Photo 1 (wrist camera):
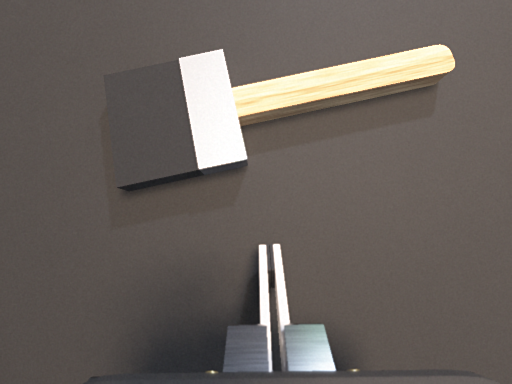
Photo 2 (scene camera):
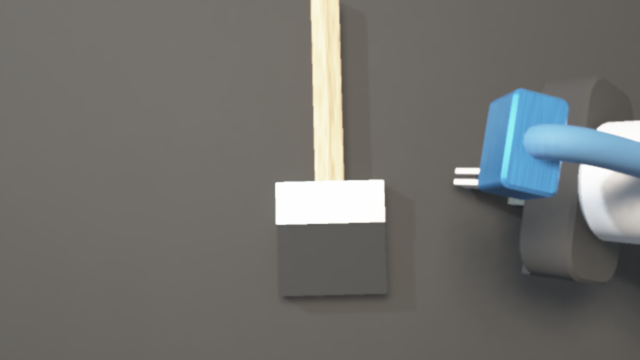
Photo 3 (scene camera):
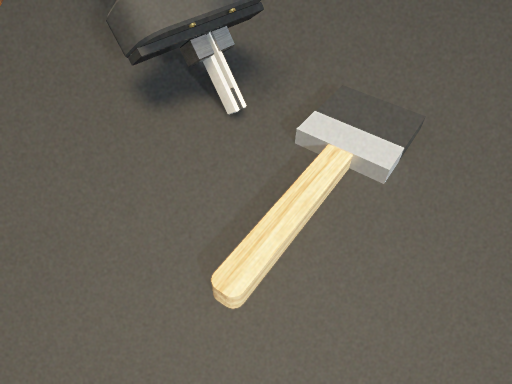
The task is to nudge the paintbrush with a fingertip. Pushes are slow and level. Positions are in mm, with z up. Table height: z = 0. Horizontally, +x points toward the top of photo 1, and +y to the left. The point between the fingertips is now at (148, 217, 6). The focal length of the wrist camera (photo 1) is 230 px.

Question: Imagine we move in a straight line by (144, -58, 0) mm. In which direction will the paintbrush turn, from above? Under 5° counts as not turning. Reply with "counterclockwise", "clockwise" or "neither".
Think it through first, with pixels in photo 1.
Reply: The push goes from (269, 253) to (359, 15).
In photo 1, it goes mostly up.
The center of mass is at (234, 108).
The push's line passes right of the center of mass.
Pushing up, right of the center of mass, turns it counterclockwise.
Answer: counterclockwise
